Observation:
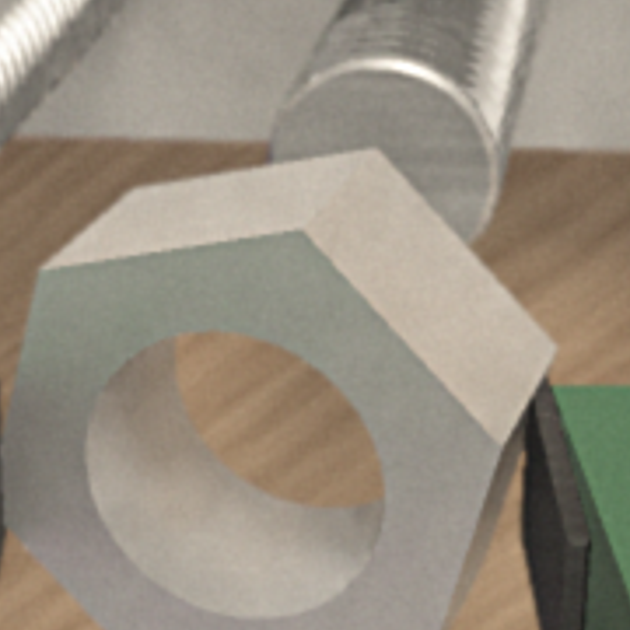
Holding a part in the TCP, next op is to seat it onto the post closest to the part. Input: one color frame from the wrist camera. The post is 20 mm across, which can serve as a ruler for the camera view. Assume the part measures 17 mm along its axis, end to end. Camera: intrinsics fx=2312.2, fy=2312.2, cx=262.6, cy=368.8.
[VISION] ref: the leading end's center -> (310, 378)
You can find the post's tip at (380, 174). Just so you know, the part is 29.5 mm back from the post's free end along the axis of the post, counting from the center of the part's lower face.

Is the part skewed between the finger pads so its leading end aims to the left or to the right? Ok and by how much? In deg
right, 19 degrees
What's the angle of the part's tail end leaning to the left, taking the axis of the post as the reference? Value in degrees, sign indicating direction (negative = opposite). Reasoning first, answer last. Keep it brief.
Leading end at (310, 378)
10 mm back along its center line: (266, 434)
If it were straight, that would be at (287, 436)
The difference has a component of 20.5 px to the left
At about 14.73 px/mm, that's 20.5 / 14.73 = 1.4 mm
Its tail end leans asin(1.4 / 10) = 8° that way, so its leading end points to the right
Final answer: +8
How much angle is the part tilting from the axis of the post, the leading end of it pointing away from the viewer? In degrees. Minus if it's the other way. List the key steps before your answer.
If it were straight, the part would be seen about 25° from end-on
It's seen about 29° from end-on
Its tail end leans 29 - 25 = 4° away from the viewer, so its leading end points toward the viewer
Final answer: -4
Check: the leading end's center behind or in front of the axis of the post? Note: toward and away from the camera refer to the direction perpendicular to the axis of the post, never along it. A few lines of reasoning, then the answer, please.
Leading end at (310, 378), post at (380, 174)
Gap along the axis ≈ 29.5 mm
Pushed straight on, it lands at (366, 236)
Its miss has a component of 63.1 px away from the viewer
Scale that way ≈ 11.34 px/mm
Offset = 63.1 / 11.34 = 5.6 mm
Final answer: behind
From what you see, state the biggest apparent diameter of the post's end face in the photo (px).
220 px
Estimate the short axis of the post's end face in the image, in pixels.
206 px
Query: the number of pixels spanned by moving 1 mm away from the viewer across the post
11.5
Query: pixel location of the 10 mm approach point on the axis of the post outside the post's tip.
(363, 215)
